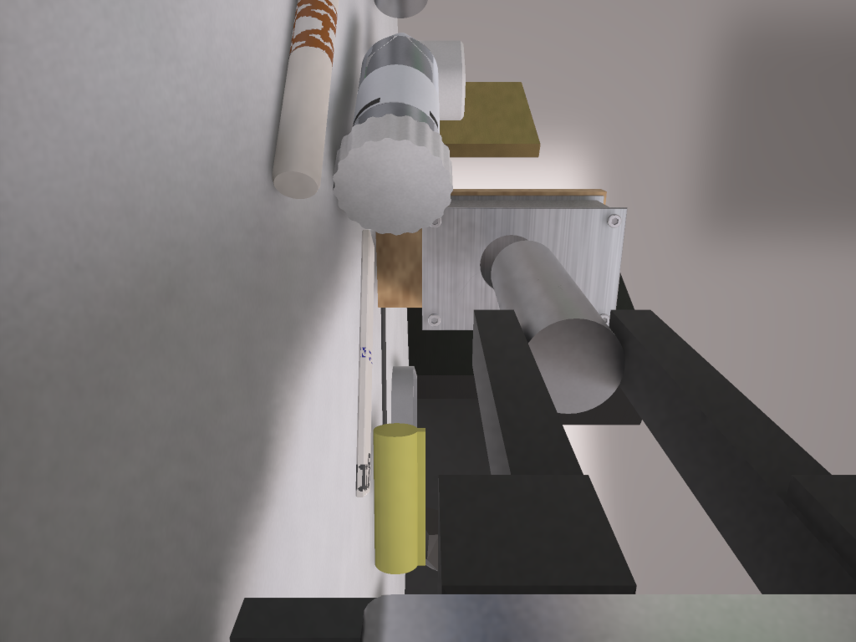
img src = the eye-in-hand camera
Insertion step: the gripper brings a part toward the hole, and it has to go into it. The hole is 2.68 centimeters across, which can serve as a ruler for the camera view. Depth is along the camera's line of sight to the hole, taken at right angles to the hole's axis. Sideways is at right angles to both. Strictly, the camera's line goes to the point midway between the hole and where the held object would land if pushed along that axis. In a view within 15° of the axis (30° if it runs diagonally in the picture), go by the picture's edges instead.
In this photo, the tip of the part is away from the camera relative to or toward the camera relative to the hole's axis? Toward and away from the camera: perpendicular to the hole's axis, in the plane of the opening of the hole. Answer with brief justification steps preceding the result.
Leading end at (524, 273), hole at (509, 264)
Gap along the axis ≈ 32.6 mm
Pushed straight in, it lands at (513, 254)
Its miss has a component of 7.5 px toward the camera
Scale that way ≈ 2.16 px/mm
Offset = 7.5 / 2.16 = 3.5 mm
So: toward
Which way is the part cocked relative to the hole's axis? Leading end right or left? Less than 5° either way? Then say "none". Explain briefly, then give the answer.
Leading end at (524, 273)
50 mm back along its center line: (547, 317)
If it were straight, that would be at (549, 316)
The difference has a component of 2.9 px left
At about 3.27 px/mm, that's 2.9 / 3.27 = 0.9 mm
Its back end leans asin(0.9 / 50) = 1° that way, so its leading end points right
So: none
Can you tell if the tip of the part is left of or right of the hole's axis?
right
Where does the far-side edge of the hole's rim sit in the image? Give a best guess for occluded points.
(523, 289)
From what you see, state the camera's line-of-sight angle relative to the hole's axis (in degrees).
16
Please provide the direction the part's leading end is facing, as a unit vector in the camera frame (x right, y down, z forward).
[0.02, -0.35, 0.94]
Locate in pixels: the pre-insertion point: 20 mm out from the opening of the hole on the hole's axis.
(516, 276)
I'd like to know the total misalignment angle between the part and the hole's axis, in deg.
1
